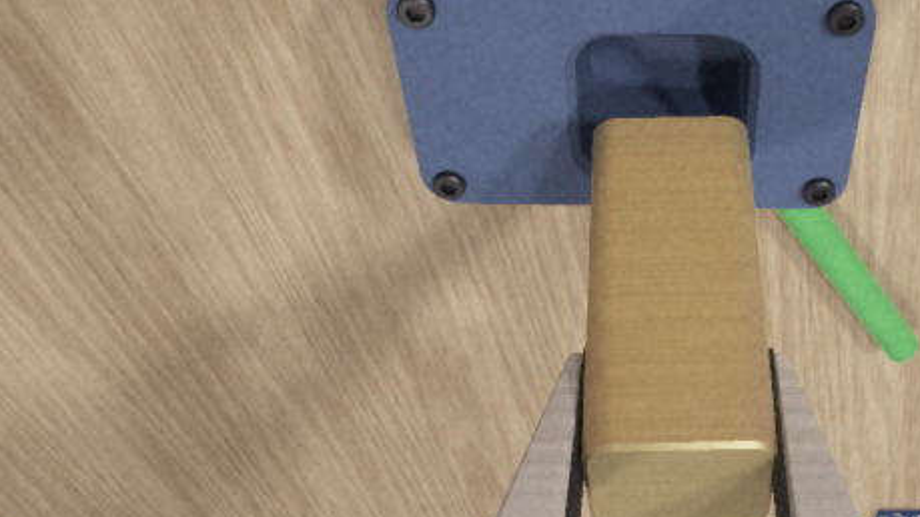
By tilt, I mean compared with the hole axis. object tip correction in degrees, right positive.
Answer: 2
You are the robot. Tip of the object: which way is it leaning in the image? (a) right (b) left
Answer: b
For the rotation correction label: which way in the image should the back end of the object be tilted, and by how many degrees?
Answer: Left, 2°
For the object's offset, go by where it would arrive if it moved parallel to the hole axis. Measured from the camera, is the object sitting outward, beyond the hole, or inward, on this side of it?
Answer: Outward
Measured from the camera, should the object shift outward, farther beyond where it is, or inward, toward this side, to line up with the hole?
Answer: Inward
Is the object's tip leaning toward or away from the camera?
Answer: It's leaning toward the camera.
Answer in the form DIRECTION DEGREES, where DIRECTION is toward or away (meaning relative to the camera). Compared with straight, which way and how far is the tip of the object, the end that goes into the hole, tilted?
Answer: toward 6
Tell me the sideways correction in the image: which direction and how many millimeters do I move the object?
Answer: Left, 2 mm
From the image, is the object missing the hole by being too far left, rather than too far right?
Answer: No
